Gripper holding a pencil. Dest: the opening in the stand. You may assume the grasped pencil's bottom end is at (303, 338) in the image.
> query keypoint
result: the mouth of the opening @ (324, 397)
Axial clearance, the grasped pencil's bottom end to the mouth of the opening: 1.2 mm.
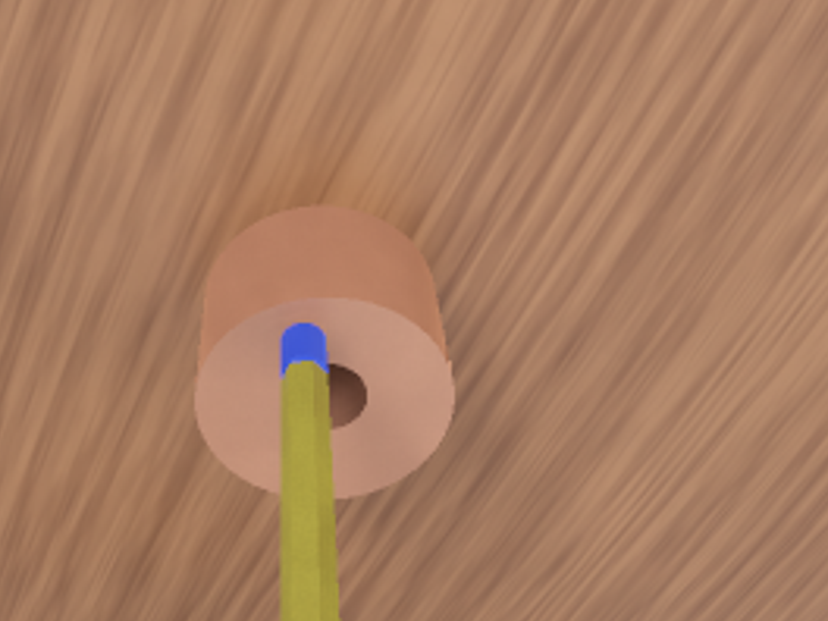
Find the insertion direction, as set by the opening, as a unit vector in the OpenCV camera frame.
[0.00, -0.56, 0.83]

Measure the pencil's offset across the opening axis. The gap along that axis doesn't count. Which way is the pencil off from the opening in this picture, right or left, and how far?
Left, 3 mm

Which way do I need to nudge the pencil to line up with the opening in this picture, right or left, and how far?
Right, 3 mm

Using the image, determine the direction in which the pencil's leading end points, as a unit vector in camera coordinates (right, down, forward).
[0.01, -0.57, 0.82]

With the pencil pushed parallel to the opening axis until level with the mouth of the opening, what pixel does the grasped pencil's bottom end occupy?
(303, 333)

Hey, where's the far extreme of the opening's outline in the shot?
(325, 429)

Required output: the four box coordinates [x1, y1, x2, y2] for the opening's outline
[282, 363, 367, 429]

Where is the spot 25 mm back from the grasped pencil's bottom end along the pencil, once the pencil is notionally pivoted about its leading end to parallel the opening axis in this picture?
(305, 430)

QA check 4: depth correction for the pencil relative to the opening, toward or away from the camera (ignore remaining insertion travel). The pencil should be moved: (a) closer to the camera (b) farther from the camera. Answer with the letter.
b

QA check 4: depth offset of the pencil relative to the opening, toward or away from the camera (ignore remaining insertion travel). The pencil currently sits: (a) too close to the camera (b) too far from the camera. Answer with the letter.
a
